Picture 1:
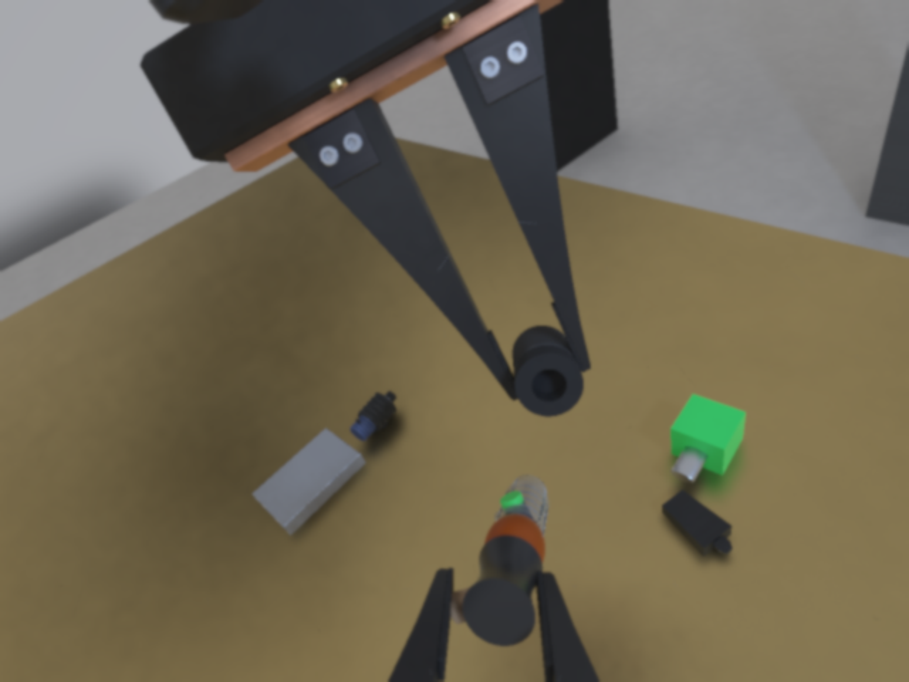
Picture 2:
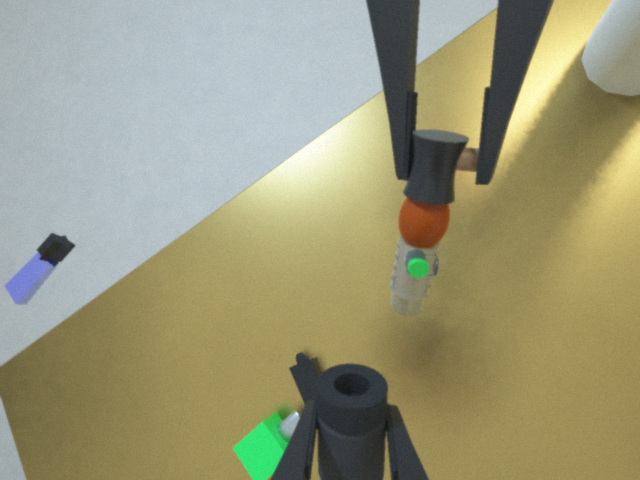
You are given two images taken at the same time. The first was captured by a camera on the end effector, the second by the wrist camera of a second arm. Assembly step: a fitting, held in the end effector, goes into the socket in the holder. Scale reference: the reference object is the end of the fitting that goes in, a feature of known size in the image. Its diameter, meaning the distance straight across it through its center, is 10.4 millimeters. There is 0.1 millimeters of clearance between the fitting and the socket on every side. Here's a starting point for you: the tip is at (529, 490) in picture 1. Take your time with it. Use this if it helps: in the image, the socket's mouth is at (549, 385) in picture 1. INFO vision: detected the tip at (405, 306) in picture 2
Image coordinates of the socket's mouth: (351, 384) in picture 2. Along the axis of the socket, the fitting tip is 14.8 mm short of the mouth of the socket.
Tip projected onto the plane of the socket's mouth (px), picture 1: (526, 465)
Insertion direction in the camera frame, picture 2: [0.01, 0.96, 0.28]
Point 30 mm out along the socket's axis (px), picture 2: (353, 289)
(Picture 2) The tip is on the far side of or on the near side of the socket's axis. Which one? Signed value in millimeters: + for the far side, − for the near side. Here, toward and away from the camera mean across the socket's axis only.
23.6
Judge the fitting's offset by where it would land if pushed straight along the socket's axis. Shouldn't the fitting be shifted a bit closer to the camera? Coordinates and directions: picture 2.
Yes
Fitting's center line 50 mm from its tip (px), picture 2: (435, 160)
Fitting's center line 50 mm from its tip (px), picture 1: (503, 591)
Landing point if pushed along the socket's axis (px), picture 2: (403, 345)
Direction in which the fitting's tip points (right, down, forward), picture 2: [-0.06, 0.88, 0.46]
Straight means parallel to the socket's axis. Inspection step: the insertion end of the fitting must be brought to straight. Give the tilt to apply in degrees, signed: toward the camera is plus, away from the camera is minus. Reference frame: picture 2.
11°
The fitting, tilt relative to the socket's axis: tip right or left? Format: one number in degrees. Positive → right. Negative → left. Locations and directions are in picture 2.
-6
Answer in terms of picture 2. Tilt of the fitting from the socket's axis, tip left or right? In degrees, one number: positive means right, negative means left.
-6
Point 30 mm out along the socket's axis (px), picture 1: (560, 430)
